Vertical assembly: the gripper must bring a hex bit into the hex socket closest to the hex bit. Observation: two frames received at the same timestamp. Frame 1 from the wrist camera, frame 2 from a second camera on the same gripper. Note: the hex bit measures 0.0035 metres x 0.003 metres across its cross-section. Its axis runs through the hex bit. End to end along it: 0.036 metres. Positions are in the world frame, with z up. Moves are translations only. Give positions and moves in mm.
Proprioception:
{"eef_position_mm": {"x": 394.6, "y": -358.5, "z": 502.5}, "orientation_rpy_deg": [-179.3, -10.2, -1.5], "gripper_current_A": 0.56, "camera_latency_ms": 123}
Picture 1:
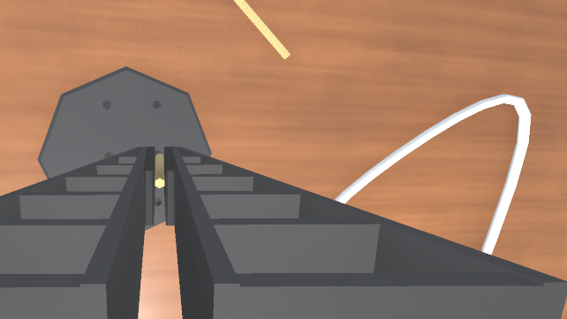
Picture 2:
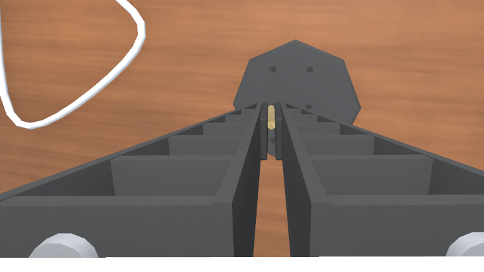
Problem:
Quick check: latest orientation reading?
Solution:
[-179.3, -10.2, -1.5]
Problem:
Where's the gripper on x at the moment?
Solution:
394.6
